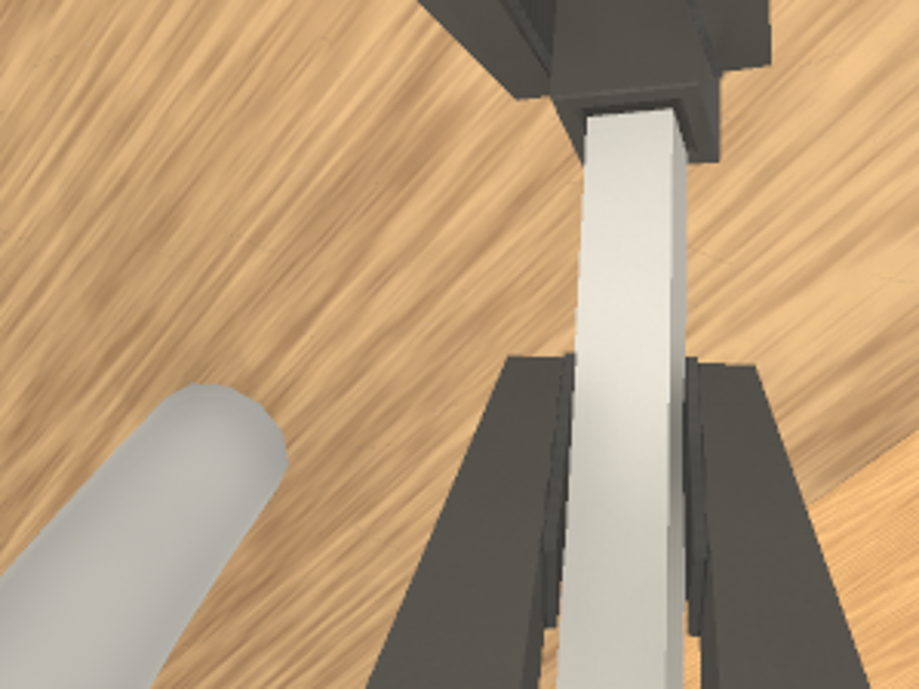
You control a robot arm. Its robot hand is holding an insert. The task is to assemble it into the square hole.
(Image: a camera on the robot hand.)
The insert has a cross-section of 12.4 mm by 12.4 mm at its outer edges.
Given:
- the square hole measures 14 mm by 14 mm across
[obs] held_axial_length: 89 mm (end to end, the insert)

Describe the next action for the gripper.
It's lined up and straight, so slide it straight in.
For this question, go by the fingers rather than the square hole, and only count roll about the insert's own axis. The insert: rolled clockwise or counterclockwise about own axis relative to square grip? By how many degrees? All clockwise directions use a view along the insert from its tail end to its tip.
12° counterclockwise
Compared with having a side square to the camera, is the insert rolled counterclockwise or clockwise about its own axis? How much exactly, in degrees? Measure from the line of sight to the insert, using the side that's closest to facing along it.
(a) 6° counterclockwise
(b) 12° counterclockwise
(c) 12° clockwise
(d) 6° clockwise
b
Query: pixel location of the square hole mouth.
(638,132)
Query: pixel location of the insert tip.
(638,133)
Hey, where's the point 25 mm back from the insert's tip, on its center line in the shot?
(633,288)
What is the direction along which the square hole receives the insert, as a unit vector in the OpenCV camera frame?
[0.05, -0.89, 0.45]
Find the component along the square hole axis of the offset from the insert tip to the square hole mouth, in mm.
0.2
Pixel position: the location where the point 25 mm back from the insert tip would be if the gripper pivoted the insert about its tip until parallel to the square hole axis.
(633,288)
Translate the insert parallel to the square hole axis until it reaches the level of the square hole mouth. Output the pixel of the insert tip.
(638,132)
